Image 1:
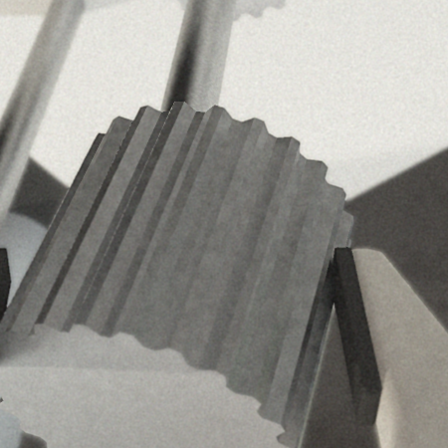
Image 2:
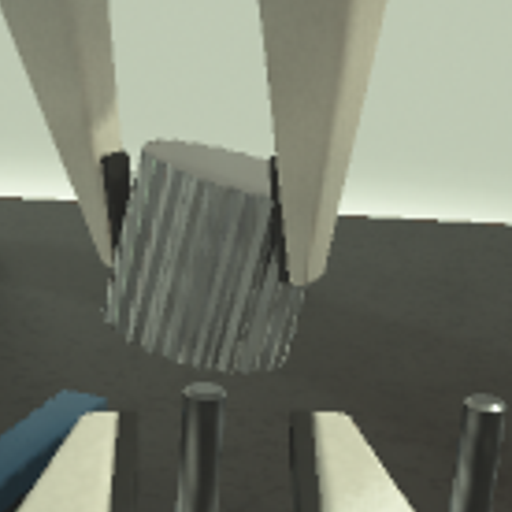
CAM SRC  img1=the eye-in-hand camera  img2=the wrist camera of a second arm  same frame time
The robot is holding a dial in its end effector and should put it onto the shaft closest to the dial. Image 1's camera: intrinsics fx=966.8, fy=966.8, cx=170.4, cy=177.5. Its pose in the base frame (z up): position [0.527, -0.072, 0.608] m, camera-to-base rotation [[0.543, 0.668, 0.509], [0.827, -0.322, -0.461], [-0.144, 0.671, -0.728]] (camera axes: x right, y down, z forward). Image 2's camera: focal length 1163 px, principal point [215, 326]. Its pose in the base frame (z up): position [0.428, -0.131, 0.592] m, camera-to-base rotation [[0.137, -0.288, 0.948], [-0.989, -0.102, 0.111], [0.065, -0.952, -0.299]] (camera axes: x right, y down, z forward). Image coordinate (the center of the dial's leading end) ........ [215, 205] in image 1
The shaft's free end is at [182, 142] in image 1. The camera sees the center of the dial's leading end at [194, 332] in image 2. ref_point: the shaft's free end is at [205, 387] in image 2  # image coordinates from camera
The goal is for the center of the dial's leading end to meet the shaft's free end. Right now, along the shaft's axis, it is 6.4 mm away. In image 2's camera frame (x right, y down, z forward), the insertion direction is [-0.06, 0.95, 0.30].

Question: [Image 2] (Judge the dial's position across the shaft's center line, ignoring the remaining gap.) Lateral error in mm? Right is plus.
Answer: -2 mm
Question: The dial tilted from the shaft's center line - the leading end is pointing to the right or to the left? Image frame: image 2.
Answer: left
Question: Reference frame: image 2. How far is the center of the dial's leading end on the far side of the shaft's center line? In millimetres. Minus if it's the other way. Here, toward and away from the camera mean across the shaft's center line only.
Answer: 4
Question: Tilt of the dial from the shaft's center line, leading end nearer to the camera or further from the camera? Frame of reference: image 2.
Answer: further
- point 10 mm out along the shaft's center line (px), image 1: [167, 214]
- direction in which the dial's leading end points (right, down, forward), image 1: [0.30, -0.72, 0.63]
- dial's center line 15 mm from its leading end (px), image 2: [223, 228]
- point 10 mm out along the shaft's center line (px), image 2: [210, 316]
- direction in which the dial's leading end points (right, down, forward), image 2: [-0.25, 0.91, 0.32]
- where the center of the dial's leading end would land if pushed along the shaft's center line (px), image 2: [192, 376]
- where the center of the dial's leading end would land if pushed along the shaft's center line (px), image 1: [222, 160]
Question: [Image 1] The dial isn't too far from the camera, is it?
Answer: Yes, it is.
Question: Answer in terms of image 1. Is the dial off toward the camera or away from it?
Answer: away
